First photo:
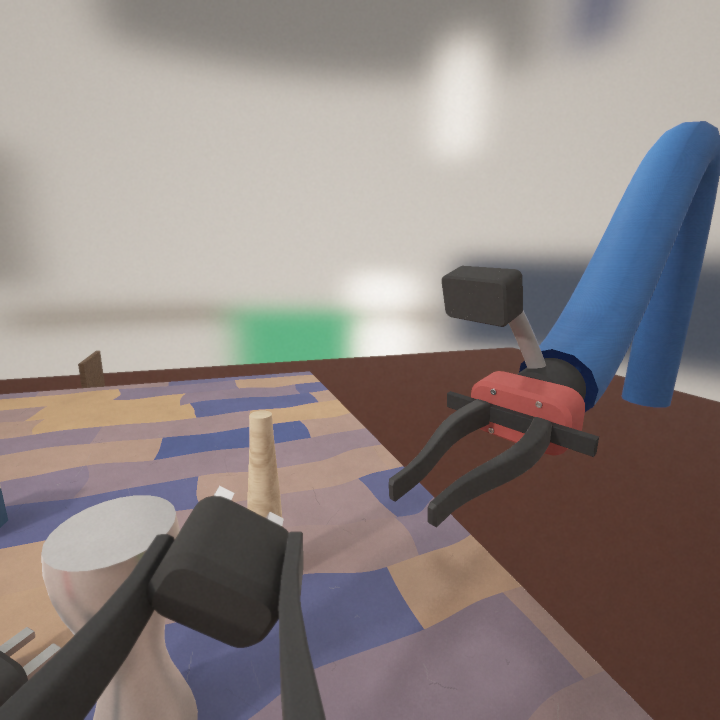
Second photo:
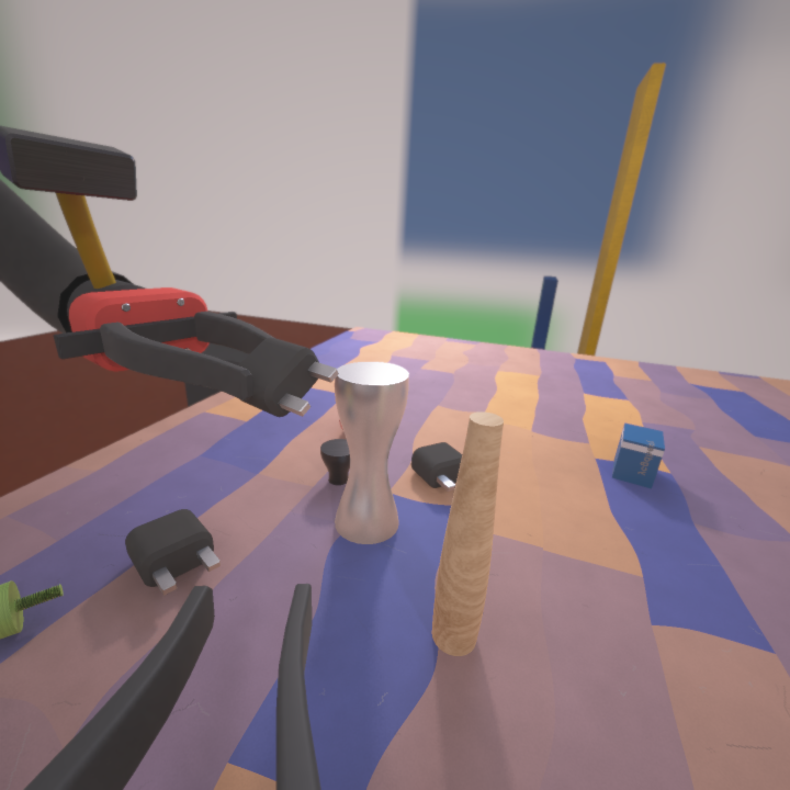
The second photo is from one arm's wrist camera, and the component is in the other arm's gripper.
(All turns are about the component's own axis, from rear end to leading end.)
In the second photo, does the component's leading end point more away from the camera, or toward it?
Toward

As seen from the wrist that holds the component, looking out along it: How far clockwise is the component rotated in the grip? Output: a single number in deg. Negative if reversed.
+32

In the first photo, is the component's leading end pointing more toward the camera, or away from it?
Away

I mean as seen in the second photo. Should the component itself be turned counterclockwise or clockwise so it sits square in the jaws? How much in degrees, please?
Clockwise, 32°

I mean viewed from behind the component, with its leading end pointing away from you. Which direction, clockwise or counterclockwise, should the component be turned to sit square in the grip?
Counterclockwise

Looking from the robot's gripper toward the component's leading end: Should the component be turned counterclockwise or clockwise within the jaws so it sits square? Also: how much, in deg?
Counterclockwise, 32°
